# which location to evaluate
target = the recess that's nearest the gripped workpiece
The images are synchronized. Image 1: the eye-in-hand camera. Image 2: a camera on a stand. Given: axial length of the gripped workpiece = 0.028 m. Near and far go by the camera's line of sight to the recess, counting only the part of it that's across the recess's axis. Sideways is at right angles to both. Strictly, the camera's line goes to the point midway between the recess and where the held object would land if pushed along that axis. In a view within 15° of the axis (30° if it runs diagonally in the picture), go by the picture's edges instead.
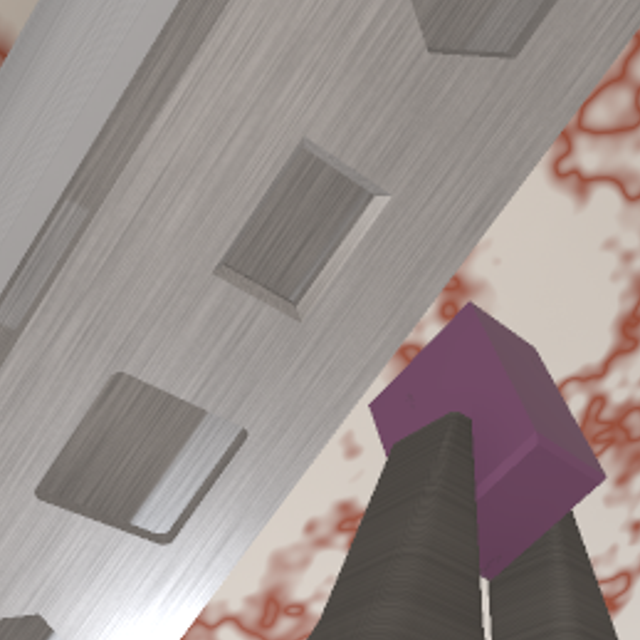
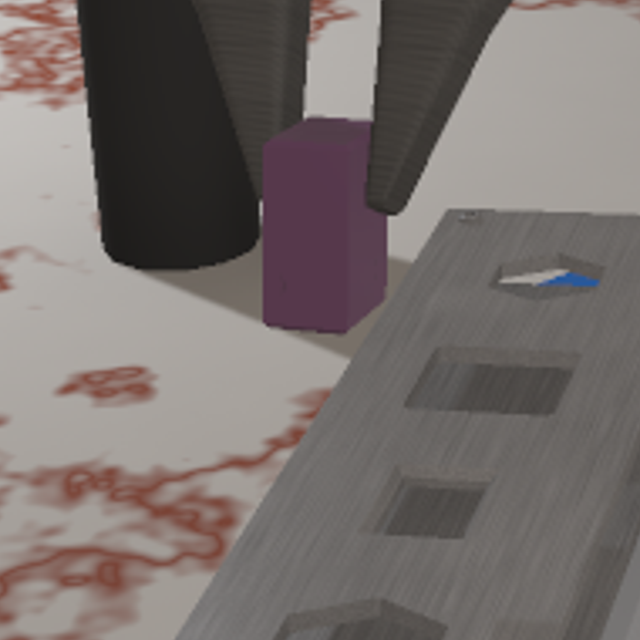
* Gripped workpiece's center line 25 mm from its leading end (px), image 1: x=506, y=498
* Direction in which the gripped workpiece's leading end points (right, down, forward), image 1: [-0.22, -0.66, 0.72]
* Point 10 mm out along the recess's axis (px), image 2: x=426, y=440
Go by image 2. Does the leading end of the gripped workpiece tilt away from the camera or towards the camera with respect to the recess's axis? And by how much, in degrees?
Towards, 8°
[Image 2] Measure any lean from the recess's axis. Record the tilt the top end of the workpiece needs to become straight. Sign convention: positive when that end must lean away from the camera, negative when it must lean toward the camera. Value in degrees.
-8°
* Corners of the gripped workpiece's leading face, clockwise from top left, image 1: x=467, y=304, x=524, y=345, x=433, y=434, x=375, y=400
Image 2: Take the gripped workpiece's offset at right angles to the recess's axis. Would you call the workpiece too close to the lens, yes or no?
No
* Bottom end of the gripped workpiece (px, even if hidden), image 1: x=450, y=372
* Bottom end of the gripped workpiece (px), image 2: x=325, y=316
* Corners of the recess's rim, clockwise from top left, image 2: x=403, y=468, x=489, y=473, x=459, y=534, x=369, y=528
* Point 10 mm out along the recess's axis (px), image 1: x=323, y=262
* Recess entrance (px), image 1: x=302, y=234
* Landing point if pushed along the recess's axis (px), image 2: x=339, y=495
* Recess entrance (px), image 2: x=430, y=500
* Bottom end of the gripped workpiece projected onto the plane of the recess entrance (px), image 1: x=374, y=278
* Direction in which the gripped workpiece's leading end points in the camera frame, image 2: [-0.02, 0.95, 0.33]
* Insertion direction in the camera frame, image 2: [0.06, 0.89, 0.45]
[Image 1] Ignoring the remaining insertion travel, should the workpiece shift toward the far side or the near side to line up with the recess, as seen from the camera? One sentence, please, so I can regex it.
It should shift toward the near side.
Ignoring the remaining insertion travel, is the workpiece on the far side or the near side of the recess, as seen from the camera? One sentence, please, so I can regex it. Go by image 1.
It is on the far side.
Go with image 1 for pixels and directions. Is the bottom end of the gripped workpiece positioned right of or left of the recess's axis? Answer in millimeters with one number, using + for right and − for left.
4.5
